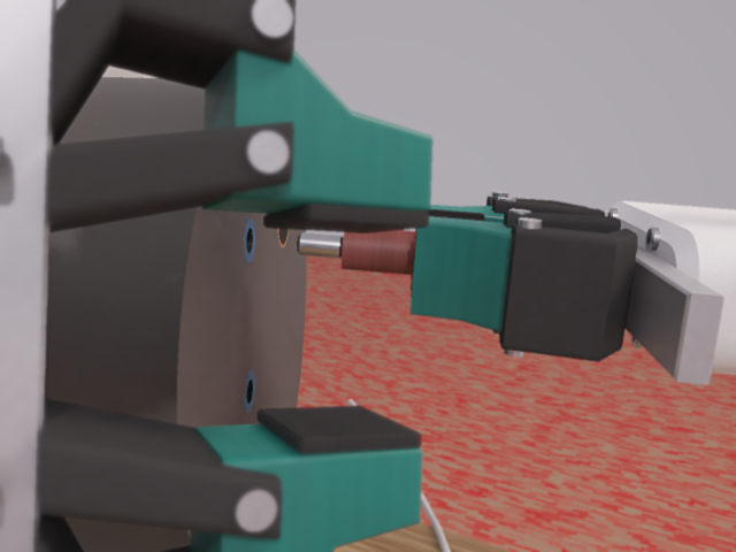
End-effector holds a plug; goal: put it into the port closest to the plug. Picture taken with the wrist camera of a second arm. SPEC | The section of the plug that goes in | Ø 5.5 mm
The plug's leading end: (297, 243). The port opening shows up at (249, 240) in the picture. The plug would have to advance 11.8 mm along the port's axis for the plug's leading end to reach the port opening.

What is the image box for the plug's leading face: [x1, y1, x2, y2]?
[296, 235, 299, 251]
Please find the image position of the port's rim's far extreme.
(252, 240)
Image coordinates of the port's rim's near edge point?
(246, 240)
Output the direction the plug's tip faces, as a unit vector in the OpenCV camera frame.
[-1.00, -0.08, 0.04]
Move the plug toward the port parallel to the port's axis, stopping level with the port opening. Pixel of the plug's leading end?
(249, 241)
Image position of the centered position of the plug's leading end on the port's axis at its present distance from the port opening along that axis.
(298, 243)
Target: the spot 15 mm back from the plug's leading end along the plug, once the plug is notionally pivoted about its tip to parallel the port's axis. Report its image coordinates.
(360, 246)
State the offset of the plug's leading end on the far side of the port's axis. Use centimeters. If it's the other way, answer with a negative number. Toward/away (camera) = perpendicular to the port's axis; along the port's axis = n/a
-0.02
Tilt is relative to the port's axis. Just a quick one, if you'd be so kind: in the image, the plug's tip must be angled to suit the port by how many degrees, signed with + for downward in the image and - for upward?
+2°
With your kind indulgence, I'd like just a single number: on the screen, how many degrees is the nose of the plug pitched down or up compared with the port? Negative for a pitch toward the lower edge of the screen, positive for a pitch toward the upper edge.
+2°
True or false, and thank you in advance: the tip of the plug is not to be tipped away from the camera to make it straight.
False
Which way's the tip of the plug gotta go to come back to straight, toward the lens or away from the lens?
Away
